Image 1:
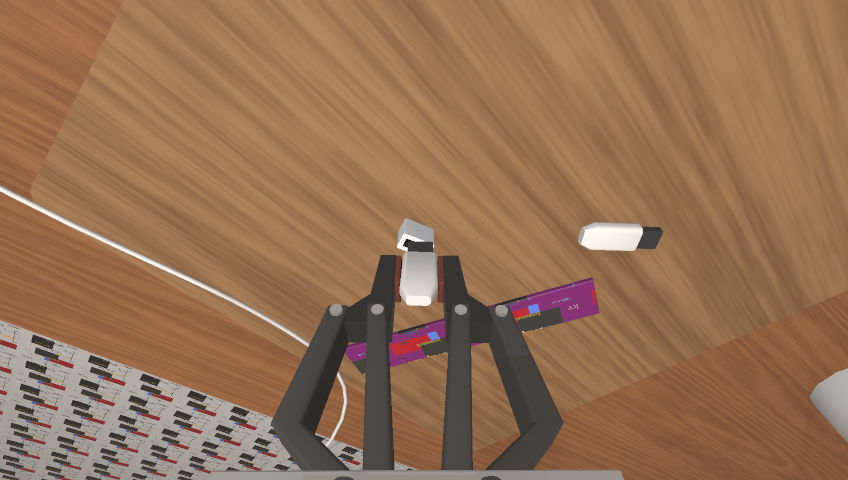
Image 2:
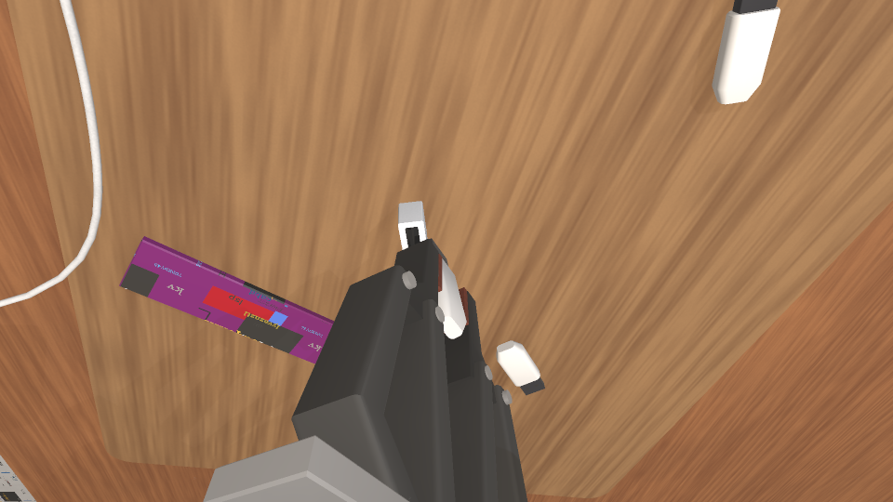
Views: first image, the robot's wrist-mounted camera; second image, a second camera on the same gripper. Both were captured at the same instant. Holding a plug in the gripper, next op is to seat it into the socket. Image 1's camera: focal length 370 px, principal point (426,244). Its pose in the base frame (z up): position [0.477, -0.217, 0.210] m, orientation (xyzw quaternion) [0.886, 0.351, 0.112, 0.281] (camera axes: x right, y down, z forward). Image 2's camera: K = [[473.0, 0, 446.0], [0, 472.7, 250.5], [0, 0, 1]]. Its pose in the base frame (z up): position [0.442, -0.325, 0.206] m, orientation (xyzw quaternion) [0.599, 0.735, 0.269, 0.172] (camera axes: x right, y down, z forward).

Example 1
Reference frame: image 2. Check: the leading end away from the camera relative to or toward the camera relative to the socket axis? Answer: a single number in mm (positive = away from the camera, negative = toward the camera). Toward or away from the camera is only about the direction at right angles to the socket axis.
-1.2
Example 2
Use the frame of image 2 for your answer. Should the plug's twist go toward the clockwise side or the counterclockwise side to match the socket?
clockwise
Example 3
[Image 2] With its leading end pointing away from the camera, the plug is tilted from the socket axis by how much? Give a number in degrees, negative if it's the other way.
3
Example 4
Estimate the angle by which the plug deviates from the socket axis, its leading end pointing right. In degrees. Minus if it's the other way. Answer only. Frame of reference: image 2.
-4
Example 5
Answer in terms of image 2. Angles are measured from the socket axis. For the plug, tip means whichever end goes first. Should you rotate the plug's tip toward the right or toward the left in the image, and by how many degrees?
Toward the right, 4°
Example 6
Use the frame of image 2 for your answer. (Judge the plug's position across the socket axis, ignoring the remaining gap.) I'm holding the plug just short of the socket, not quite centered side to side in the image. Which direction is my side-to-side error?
Rightward.
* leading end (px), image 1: (420,245)
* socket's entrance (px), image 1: (415,246)
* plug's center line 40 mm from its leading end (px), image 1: (418,296)
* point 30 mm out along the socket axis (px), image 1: (414,284)
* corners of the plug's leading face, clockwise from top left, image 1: (408,241), (433,241), (432,249), (408,248)
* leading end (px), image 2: (434,251)
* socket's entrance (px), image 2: (413,240)
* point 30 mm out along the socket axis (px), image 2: (414,290)
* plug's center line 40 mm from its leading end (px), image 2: (448,322)
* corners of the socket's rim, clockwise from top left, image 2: (404,228), (417,226), (421,252), (409,253)
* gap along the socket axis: 9.6 mm
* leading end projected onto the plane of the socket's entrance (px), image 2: (433,236)
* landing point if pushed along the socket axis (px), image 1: (420,234)
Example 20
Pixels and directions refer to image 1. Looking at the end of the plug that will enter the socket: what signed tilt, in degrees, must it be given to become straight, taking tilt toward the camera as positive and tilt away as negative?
5°
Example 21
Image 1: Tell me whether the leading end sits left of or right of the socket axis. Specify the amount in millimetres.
right, 2.6 mm
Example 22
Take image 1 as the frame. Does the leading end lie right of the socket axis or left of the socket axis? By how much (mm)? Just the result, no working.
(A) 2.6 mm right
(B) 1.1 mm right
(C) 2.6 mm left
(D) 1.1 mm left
A
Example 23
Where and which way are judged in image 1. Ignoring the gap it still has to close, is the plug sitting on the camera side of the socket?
Yes
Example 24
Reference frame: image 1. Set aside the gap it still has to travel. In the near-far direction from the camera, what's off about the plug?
It's too near the camera.
